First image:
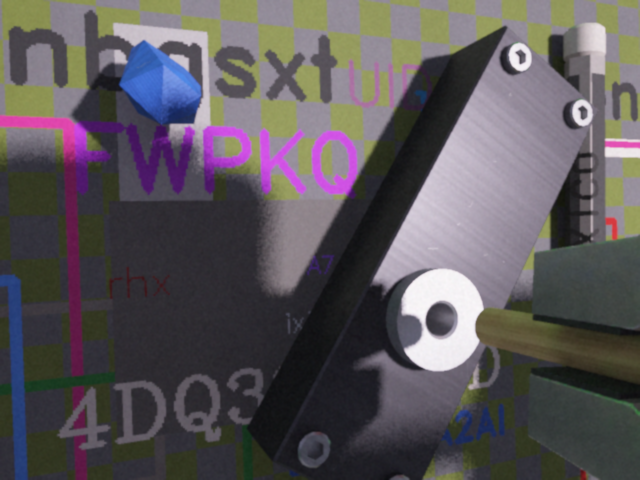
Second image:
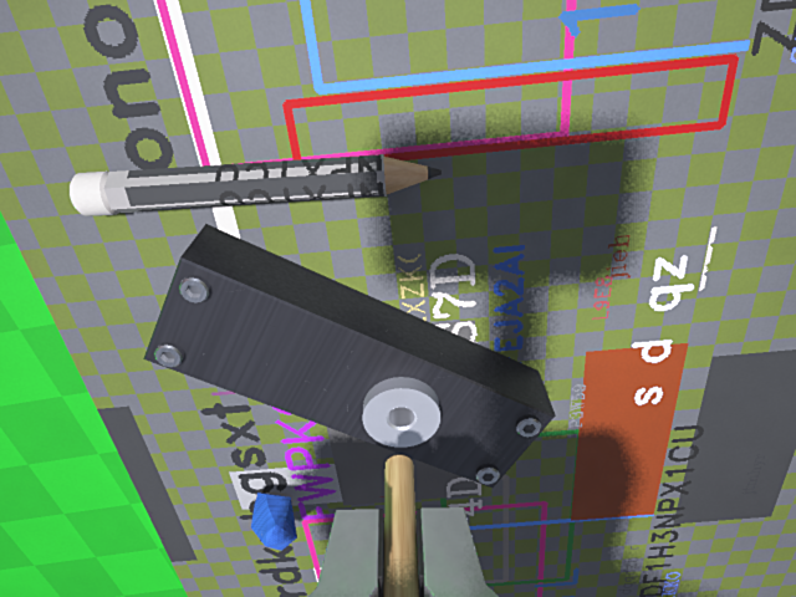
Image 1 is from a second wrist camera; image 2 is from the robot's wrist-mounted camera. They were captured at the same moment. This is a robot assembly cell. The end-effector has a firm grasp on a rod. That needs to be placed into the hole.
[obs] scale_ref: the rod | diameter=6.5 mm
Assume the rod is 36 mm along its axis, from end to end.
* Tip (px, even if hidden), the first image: [487, 325]
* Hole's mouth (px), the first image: [441, 319]
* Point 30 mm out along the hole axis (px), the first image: [556, 345]
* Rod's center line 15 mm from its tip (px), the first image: [551, 339]
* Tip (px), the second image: [399, 462]
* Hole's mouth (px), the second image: [401, 418]
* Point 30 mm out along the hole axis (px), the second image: [404, 517]
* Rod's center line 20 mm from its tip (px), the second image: [400, 537]
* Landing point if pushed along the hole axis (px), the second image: [398, 420]
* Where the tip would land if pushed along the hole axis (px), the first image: [440, 315]
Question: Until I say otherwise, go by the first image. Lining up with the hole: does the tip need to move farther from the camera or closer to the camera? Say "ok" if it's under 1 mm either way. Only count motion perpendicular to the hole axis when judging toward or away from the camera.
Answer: ok
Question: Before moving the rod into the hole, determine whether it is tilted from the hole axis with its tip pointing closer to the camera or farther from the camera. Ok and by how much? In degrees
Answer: 0.0 degrees
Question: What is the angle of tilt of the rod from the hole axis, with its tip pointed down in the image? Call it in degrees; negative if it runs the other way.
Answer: 0.1
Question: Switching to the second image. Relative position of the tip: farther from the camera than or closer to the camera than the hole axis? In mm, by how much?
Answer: 0 mm
